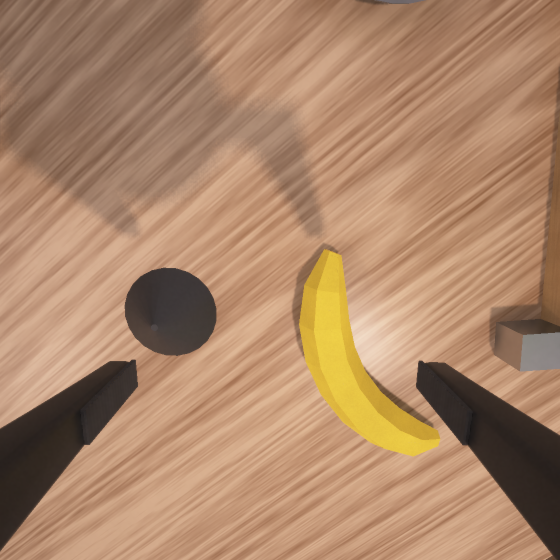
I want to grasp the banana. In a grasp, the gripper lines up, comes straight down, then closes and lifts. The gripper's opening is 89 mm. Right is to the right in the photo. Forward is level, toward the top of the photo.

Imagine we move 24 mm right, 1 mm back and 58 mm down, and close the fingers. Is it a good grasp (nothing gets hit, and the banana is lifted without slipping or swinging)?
No.
